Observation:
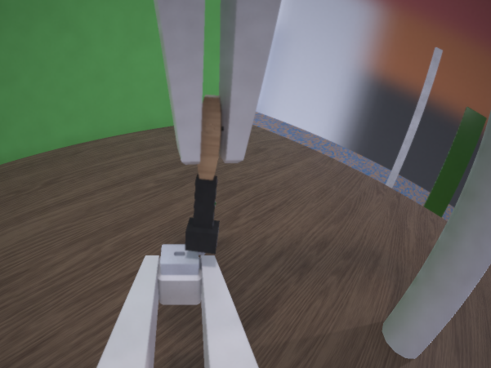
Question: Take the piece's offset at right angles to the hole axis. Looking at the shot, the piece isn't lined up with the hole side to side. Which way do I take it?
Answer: Left
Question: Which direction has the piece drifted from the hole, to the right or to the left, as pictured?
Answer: It has drifted to the right.
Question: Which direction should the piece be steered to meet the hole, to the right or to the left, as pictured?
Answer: It should be steered to the left.
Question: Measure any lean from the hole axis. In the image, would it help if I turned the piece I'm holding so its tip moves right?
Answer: Yes
